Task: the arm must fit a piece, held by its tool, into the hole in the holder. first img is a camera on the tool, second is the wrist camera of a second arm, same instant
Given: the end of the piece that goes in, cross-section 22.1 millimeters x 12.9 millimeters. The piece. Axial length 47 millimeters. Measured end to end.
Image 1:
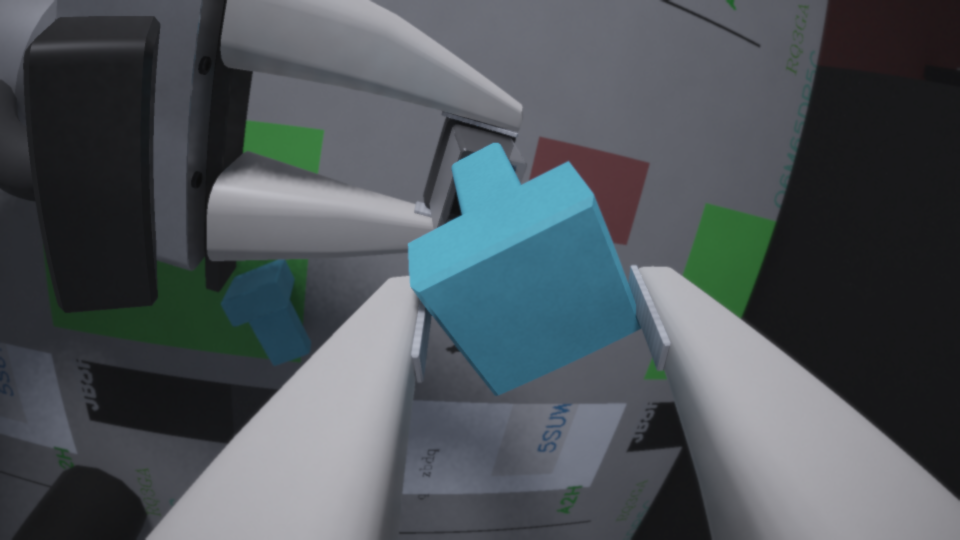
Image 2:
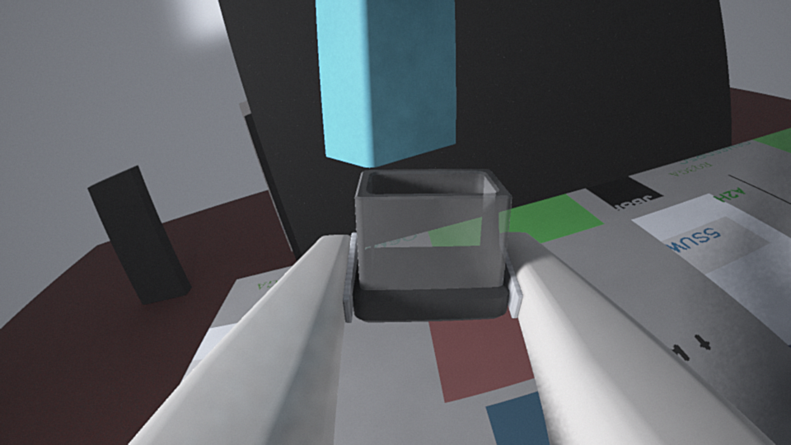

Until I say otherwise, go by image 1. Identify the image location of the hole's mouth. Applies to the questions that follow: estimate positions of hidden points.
(480, 202)

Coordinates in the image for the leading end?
(494, 190)

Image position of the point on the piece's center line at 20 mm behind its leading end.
(509, 231)

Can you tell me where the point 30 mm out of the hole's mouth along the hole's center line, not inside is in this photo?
(503, 270)

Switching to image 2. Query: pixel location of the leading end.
(393, 148)

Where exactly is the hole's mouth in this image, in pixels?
(430, 181)

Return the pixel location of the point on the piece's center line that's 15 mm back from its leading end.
(390, 65)

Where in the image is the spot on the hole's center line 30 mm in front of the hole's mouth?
(431, 15)

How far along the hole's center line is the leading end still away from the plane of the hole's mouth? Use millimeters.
6.2 mm

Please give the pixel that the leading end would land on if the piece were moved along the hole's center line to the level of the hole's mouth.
(393, 181)

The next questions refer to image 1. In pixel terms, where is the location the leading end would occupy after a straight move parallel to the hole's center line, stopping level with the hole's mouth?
(489, 179)

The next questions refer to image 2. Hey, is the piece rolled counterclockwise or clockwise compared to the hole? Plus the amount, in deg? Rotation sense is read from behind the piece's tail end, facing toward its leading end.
44° counterclockwise

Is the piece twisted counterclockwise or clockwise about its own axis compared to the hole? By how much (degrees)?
44° counterclockwise

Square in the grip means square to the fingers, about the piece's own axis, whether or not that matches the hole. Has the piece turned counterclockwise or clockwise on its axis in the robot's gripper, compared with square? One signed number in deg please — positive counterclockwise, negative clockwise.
24

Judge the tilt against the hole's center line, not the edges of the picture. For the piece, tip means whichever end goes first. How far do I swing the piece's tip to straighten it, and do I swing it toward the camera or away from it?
2°, toward the camera

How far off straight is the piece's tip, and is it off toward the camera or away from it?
2°, away from the camera
